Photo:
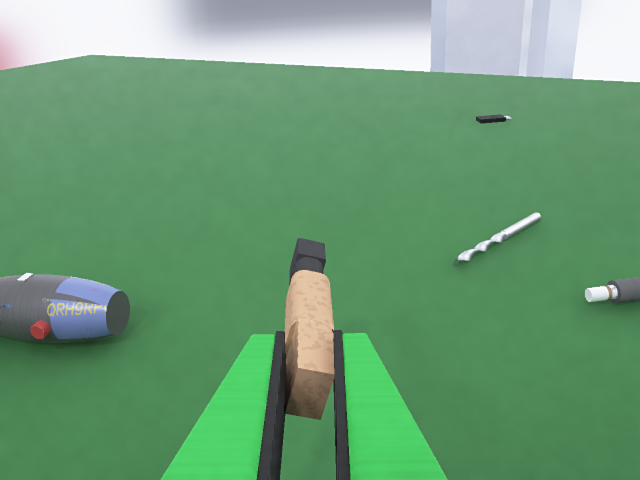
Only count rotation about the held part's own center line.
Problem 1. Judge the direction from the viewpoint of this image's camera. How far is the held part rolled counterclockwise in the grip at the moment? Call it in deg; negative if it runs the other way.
-15
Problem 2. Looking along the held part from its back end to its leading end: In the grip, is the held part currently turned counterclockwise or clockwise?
clockwise
